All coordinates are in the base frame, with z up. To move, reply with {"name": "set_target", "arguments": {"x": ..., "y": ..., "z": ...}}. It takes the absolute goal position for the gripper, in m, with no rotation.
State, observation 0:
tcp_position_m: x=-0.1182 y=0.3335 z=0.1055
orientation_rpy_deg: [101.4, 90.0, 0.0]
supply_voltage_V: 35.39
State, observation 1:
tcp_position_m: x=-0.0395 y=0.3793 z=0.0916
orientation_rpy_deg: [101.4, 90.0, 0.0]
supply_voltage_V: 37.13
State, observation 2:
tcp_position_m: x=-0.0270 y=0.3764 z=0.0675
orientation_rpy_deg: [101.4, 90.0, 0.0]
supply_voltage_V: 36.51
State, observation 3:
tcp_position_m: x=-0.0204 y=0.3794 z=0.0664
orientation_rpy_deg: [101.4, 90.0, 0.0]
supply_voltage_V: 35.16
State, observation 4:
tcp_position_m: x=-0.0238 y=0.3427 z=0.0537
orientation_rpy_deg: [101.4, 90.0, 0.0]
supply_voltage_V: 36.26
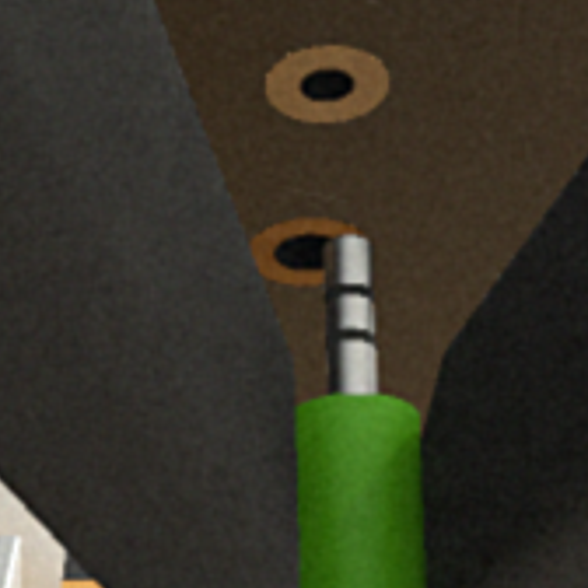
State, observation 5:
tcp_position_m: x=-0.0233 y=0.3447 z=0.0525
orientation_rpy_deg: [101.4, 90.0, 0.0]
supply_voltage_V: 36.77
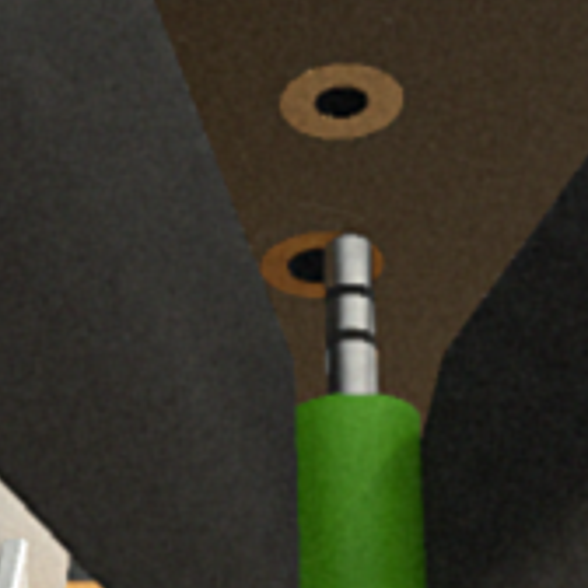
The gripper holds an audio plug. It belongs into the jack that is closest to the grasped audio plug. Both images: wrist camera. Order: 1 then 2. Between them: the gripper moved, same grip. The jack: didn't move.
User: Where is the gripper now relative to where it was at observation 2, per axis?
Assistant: x=0.0037 y=-0.0317 z=-0.0150
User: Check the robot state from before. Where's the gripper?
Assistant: x=-0.0233 y=0.3447 z=0.0525
